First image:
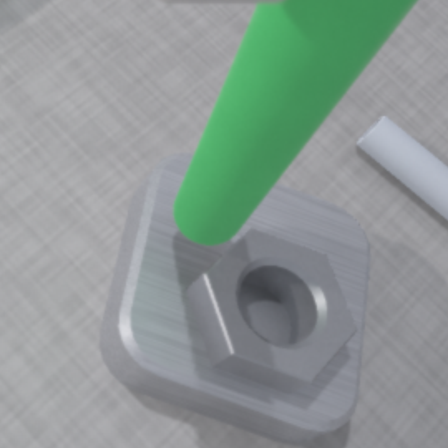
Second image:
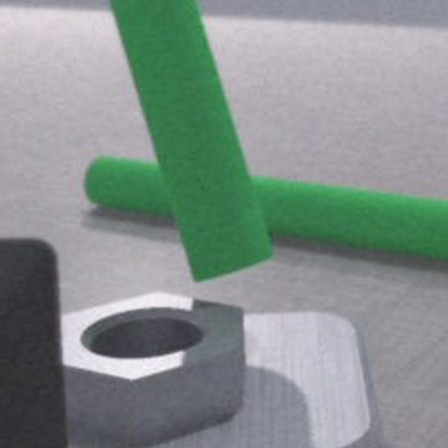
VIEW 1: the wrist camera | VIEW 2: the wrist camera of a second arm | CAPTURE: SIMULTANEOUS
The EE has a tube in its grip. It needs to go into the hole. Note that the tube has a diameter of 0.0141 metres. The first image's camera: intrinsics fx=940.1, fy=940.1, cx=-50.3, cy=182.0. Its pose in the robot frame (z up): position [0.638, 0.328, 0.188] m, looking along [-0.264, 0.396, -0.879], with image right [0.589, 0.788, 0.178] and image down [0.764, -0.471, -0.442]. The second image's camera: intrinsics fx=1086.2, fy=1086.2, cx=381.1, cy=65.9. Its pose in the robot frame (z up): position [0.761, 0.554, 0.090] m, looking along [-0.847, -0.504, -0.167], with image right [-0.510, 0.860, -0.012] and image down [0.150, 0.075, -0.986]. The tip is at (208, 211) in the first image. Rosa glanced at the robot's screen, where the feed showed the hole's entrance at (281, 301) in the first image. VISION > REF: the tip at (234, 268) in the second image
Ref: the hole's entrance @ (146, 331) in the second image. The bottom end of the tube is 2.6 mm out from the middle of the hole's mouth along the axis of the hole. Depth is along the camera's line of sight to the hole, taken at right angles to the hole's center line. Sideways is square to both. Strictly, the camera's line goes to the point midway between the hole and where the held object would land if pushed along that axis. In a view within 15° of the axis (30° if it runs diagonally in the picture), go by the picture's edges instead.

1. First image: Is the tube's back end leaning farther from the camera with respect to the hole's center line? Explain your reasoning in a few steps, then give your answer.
If it were straight, the tube would be seen about 36° from end-on
It's seen about 16° from end-on
Its back end leans 36 - 16 = 20° closer to the camera, so its tip points farther from the camera
So: no
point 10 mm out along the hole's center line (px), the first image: (307, 284)
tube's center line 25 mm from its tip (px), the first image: (228, 177)
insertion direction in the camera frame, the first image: [-0.18, 0.44, 0.88]
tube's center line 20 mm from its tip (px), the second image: (199, 155)
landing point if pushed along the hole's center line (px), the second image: (234, 282)
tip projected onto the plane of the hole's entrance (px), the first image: (203, 216)

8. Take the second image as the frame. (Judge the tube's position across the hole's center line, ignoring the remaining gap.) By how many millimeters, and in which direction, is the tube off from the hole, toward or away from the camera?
17.8 mm away from the camera

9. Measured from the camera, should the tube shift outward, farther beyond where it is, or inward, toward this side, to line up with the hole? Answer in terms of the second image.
Inward
